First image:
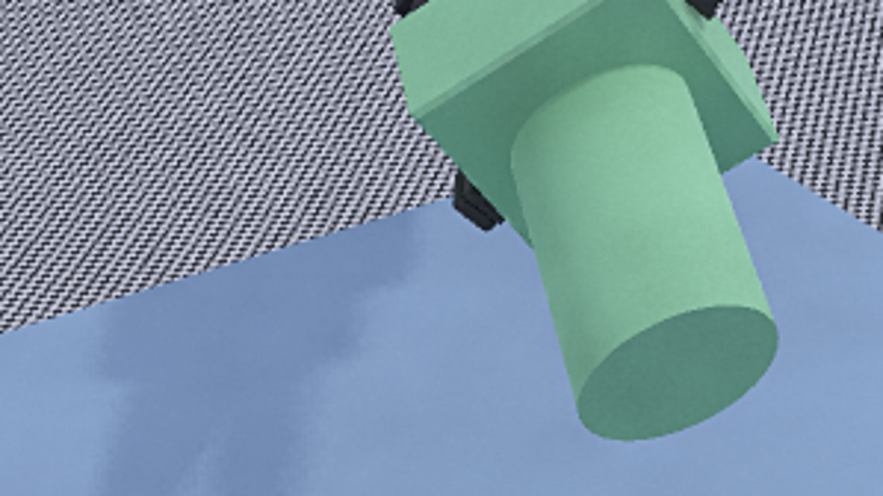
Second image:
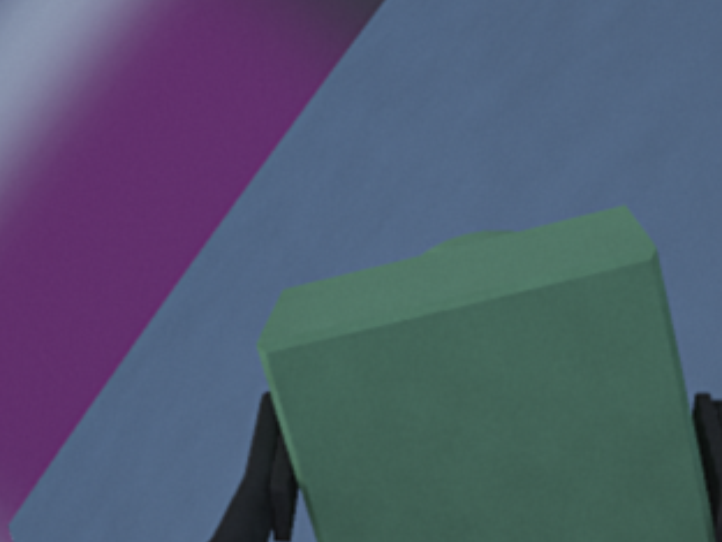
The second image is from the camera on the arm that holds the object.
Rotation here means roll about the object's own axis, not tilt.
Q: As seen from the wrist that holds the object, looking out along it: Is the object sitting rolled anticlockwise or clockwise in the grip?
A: Anticlockwise
